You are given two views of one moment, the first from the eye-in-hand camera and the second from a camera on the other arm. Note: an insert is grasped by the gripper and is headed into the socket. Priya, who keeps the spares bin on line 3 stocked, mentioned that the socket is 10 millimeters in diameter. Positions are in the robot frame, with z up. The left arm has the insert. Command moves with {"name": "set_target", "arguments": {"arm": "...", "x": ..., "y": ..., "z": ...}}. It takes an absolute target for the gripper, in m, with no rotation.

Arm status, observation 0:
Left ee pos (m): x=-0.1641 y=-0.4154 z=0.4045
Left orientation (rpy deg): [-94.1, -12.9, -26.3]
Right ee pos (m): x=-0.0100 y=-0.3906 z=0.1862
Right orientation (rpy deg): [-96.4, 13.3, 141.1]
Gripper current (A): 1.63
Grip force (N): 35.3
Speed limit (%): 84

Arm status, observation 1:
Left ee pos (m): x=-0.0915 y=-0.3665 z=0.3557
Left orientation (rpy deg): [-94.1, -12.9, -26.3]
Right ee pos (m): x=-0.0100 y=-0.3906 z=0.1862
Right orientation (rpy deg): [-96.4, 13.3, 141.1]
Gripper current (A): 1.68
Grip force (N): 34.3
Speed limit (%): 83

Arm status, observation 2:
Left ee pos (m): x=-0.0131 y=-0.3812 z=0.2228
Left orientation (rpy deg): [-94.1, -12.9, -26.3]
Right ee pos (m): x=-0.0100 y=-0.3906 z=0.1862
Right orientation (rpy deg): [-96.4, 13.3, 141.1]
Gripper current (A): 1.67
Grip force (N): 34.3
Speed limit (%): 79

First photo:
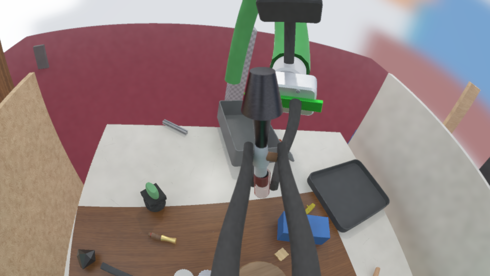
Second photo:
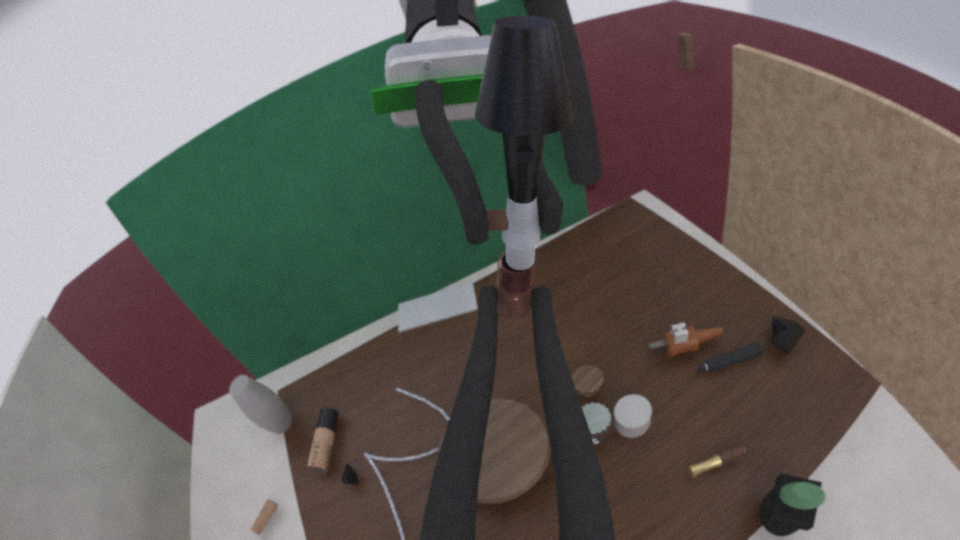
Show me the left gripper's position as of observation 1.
x=-0.0915 y=-0.3665 z=0.3557
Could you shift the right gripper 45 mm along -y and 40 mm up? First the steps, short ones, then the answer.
Now at x=-0.0100 y=-0.3906 z=0.1862
Move by x=0.0000 y=-0.0450 z=0.0400
x: -0.0100 + 0.0000 = -0.0100
y: -0.3906 - 0.0450 = -0.4356
z: 0.1862 + 0.0400 = 0.2262
Final answer: {"name": "set_target", "arguments": {"arm": "right", "x": -0.0100, "y": -0.4356, "z": 0.2262}}
